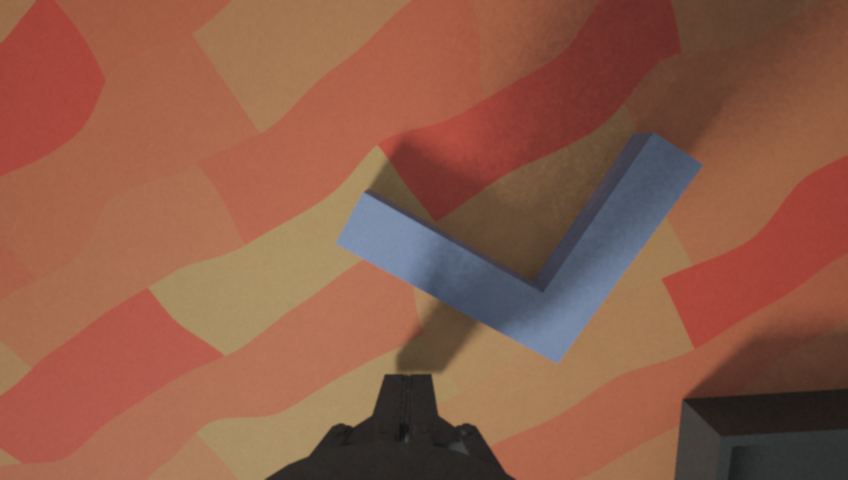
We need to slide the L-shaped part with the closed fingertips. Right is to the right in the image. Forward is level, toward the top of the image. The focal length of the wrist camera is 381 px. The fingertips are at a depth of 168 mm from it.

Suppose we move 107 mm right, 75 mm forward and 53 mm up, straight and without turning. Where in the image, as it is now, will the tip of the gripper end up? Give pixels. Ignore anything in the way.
(812, 252)

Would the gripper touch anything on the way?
No
